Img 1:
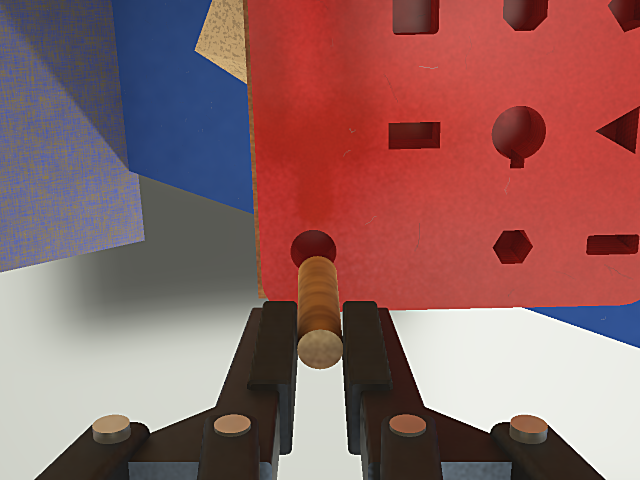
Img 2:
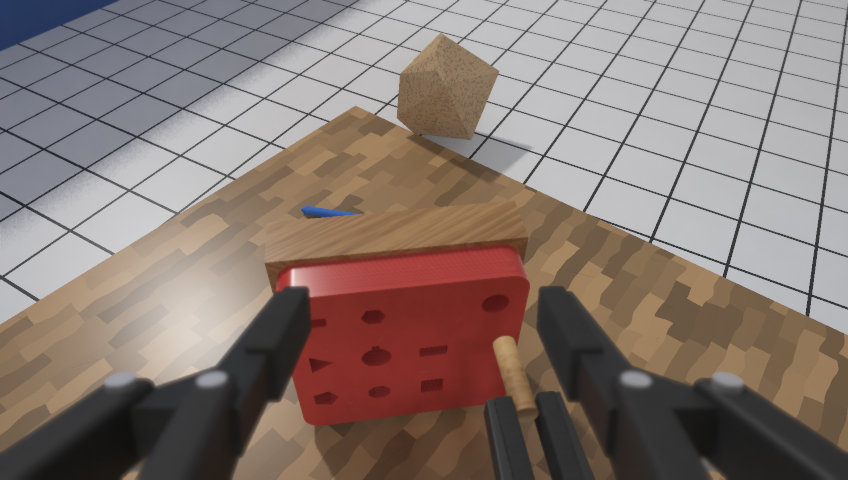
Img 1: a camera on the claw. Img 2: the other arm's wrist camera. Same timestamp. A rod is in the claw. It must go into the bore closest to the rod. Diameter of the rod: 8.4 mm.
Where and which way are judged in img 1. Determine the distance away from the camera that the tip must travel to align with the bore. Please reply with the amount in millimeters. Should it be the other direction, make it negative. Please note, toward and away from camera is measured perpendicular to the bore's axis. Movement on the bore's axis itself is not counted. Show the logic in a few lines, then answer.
Img 1: tip at (317, 273), bore at (313, 251)
Img 2: tip at (503, 343), bore at (495, 303)
Let g be the gap along the axis, d the offset away from img 1's camera, and s the offset to the right in img 1
s ≈ 1.0 mm
In img 1 it looks 4.7 mm out along the axis: 0.31 g + 0.95 d - 0.01 s = 4.7
In img 2 it looks 14.9 mm out along the axis: 0.8 g - 0.56 d - 0.19 s = 14.9
Solving: g = 18.2 mm, d = -1.0 mm
So: 1.0

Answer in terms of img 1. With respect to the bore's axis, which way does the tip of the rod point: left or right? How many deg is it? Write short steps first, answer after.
Tip at (317, 273)
30 mm back along its center line: (320, 346)
If it were straight, that would be at (317, 330)
The difference has a component of 3.5 px right
At about 5.5 px/mm, that's 3.5 / 5.5 = 0.6 mm
Its tail end leans asin(0.6 / 30) = 1° that way, so its tip points left
So: left, 1 deg

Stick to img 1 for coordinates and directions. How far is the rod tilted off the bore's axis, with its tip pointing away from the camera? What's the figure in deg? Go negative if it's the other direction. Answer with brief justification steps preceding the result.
Tip at (317, 273)
30 mm back along its center line: (320, 346)
If it were straight, that would be at (317, 330)
The difference has a component of 16.7 px away from the camera
At about 5.04 px/mm, that's 16.7 / 5.04 = 3.3 mm
Its tail end leans asin(3.3 / 30) = 6° that way, so its tip points towards the camera
So: -6

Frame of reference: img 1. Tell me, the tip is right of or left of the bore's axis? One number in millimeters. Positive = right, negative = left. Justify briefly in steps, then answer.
Tip at (317, 273), bore at (313, 251)
Gap along the axis ≈ 18.1 mm
Pushed straight in, it lands at (317, 248)
Its miss has a component of 4.1 px right
Scale that way ≈ 4.14 px/mm
Offset = 4.1 / 4.14 = 1.0 mm
So: 1.0
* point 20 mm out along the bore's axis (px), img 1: (312, 280)
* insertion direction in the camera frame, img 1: [0.00, -0.30, 0.95]
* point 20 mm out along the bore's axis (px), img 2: (508, 346)
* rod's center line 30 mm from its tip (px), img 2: (525, 412)
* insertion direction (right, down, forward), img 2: [-0.15, -0.70, 0.70]
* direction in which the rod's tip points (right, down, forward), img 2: [-0.13, -0.62, 0.77]
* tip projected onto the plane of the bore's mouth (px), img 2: (492, 305)
